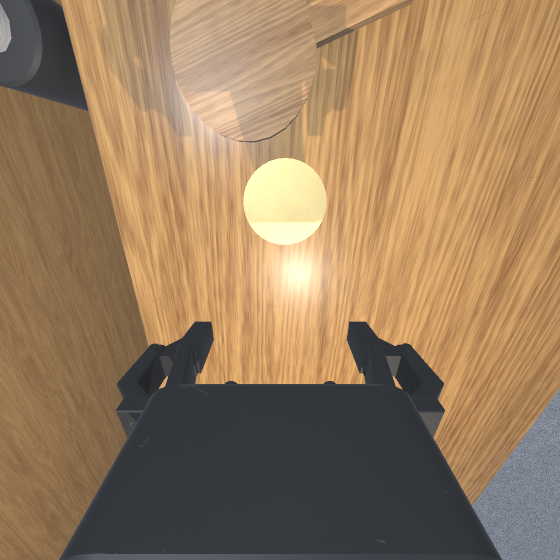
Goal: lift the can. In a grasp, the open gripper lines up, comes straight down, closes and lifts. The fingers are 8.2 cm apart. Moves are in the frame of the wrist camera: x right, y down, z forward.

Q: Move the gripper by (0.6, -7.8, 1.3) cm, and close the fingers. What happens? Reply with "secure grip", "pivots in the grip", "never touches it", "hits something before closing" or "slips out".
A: secure grip
